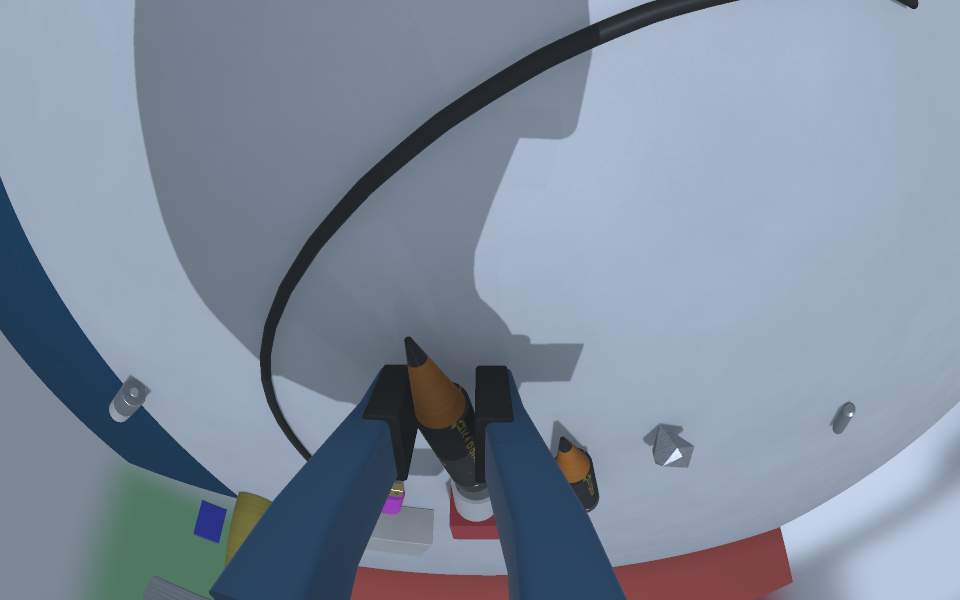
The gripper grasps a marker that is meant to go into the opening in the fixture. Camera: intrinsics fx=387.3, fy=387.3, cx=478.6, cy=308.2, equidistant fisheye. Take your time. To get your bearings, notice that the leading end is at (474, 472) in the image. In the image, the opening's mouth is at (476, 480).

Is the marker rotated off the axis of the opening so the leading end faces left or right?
right
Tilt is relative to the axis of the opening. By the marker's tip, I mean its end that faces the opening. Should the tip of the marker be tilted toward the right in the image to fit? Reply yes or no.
no
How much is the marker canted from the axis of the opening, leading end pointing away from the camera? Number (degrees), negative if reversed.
0
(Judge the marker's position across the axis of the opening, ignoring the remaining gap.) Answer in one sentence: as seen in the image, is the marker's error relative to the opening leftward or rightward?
Its error is leftward.
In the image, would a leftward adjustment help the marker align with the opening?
No
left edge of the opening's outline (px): (454, 480)
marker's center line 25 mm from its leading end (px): (461, 449)
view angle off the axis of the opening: 20°
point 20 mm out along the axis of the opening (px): (475, 463)
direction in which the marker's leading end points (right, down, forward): [0.17, 0.70, 0.69]
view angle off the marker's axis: 23°
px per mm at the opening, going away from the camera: 2.1
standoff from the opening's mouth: 7 mm
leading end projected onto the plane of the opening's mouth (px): (474, 478)
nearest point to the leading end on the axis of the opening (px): (476, 475)
